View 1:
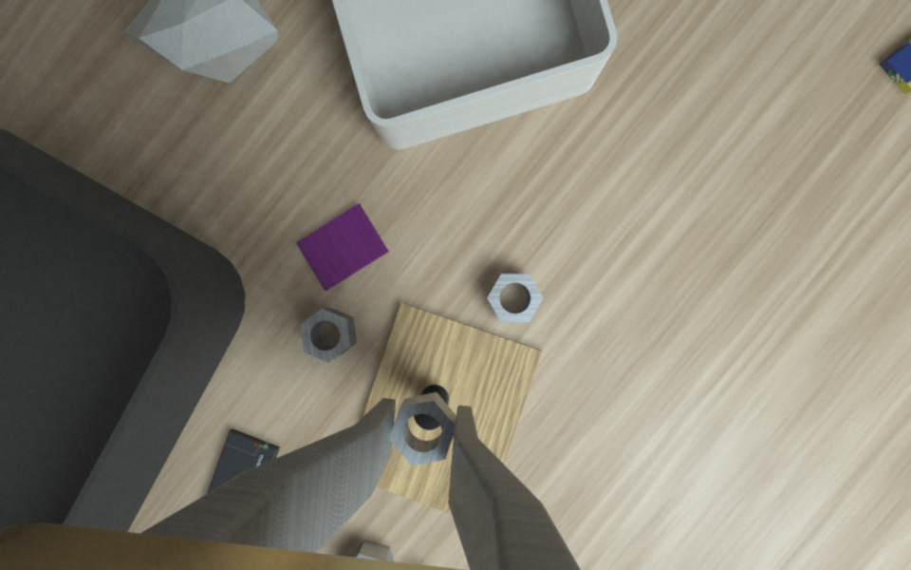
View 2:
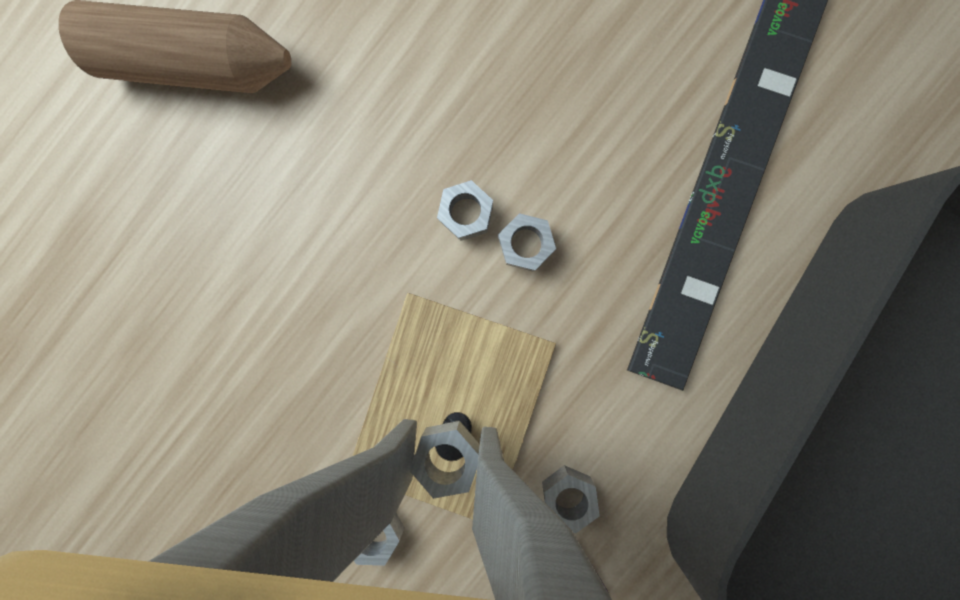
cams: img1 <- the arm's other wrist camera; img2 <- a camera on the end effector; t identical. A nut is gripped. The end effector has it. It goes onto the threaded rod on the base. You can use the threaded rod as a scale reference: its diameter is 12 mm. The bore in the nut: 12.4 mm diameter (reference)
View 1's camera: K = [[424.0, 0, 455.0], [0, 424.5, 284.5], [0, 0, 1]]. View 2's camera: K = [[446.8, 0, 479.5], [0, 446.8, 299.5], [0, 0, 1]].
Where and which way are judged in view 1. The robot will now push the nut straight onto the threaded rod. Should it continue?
Yes. It's lined up and straight, so push it straight on.
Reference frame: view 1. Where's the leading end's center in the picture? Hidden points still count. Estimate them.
[426, 422]
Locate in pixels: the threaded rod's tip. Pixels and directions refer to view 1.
[429, 414]
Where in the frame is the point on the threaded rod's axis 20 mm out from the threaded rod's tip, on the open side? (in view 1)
[422, 434]
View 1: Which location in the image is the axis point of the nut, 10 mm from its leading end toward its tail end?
[422, 432]
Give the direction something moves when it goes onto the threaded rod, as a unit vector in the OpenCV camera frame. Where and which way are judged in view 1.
[0.04, 0.00, 1.00]
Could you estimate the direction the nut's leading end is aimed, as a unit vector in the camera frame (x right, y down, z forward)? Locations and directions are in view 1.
[0.05, 0.00, 1.00]
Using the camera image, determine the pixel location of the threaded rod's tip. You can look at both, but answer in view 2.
[451, 445]
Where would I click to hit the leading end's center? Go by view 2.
[448, 452]
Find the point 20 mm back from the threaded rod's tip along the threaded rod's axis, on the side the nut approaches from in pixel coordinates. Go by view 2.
[443, 466]
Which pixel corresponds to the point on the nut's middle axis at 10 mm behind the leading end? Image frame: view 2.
[444, 464]
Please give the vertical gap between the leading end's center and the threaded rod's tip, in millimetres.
8
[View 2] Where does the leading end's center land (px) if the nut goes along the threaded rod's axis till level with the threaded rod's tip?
[451, 444]
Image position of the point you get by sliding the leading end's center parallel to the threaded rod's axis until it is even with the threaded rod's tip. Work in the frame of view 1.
[428, 415]
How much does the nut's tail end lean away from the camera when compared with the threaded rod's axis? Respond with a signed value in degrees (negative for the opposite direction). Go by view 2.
-0.2
